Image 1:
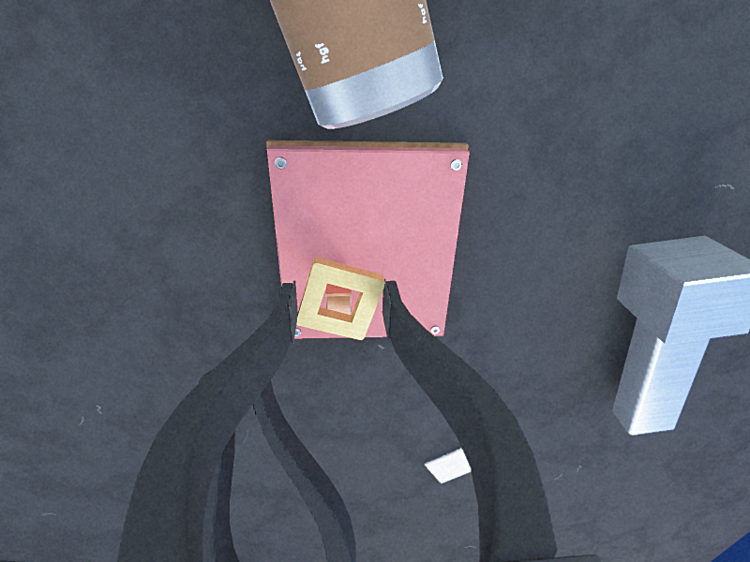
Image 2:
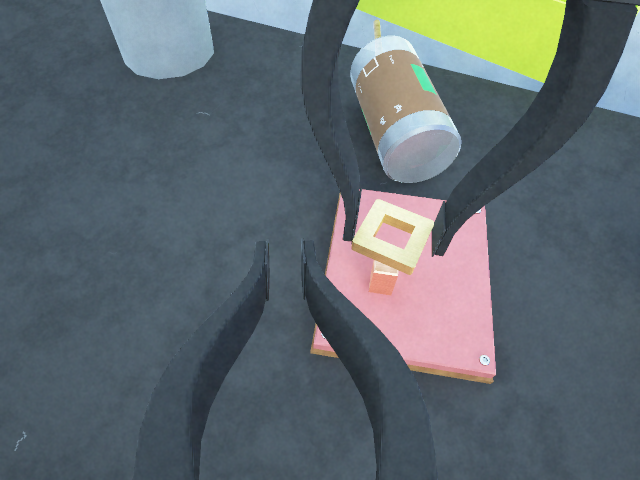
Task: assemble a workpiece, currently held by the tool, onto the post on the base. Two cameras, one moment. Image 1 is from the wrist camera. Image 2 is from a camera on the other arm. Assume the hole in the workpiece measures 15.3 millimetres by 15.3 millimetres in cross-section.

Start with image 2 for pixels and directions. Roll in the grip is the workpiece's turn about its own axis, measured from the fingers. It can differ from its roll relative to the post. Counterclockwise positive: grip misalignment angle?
-18°

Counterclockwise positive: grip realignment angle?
+18°

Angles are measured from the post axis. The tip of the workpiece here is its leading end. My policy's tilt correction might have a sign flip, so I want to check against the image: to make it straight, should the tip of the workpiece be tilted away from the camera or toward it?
The tip should be tilted away from the camera.

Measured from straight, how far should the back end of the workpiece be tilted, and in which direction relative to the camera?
4°, toward the camera

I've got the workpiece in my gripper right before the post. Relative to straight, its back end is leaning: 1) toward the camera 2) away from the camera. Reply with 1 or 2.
2

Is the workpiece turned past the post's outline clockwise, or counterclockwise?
clockwise

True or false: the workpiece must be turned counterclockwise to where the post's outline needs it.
True

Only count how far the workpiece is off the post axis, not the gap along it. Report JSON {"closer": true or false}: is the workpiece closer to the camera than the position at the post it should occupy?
{"closer": false}

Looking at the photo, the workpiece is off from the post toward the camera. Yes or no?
No
